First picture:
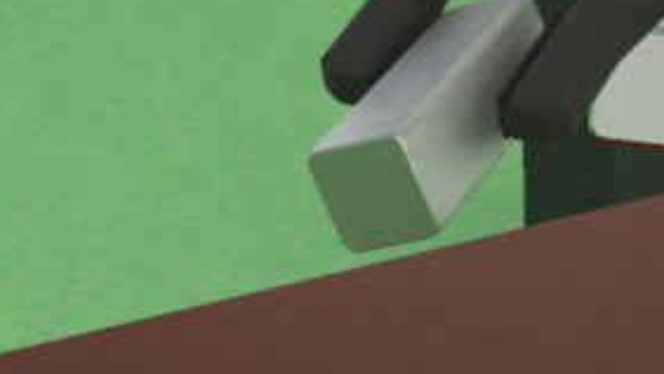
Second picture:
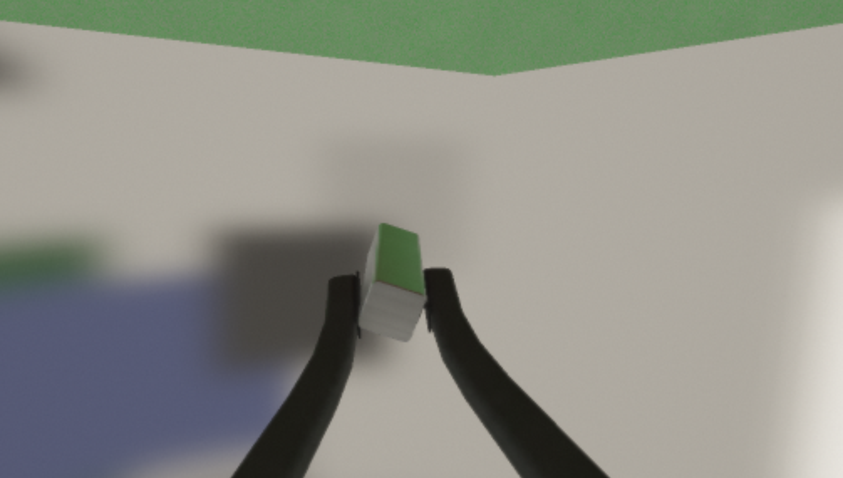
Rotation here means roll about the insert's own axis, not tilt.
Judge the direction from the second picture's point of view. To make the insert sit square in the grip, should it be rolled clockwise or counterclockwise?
counterclockwise
